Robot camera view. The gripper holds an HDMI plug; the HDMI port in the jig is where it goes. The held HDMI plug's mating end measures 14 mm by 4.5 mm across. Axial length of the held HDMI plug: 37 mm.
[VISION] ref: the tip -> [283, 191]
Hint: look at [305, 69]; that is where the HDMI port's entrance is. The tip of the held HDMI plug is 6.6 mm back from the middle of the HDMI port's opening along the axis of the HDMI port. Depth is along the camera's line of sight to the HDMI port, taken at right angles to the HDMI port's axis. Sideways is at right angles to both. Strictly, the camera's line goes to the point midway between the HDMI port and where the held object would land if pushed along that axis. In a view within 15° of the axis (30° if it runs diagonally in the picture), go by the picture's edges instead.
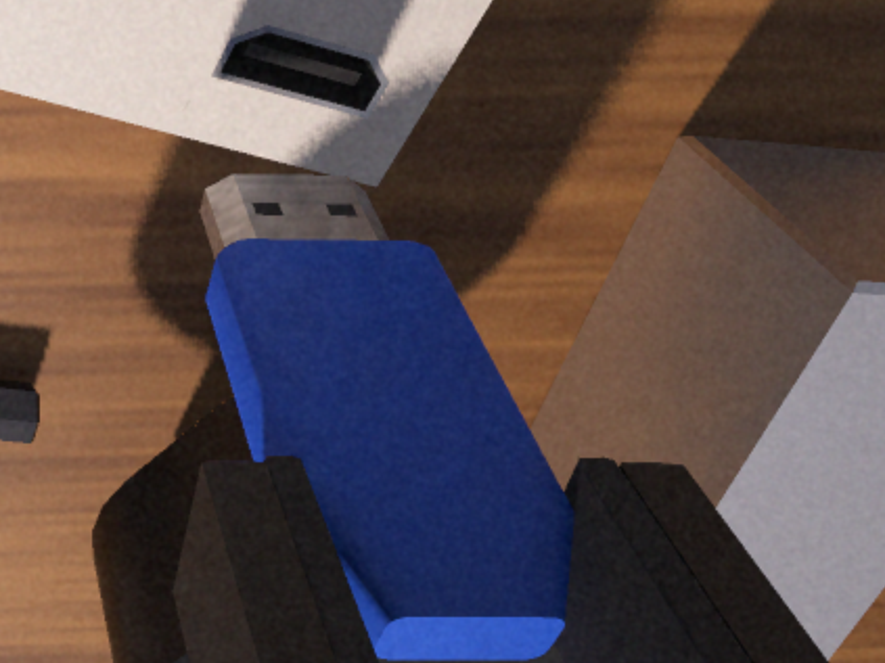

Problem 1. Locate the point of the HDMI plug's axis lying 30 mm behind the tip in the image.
[423, 530]

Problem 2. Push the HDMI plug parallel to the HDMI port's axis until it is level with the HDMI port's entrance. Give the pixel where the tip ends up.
[259, 147]

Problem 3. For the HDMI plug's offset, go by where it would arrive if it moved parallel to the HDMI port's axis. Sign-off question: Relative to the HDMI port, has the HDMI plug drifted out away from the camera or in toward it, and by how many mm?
Out away from the camera, 5 mm

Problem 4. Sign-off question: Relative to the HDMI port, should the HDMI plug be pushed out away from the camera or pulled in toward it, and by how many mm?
In toward the camera, 5 mm

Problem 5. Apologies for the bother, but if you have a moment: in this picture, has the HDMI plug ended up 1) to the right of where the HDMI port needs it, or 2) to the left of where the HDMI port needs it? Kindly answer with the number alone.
2

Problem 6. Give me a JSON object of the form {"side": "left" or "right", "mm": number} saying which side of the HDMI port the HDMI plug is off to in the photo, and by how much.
{"side": "left", "mm": 7}

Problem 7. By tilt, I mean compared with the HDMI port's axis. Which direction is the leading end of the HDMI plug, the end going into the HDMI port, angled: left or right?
right

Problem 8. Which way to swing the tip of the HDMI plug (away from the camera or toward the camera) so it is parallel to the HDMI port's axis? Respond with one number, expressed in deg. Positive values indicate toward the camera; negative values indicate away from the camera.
-5

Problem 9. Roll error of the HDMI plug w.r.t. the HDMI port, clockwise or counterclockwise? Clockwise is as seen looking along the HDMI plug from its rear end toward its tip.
counterclockwise
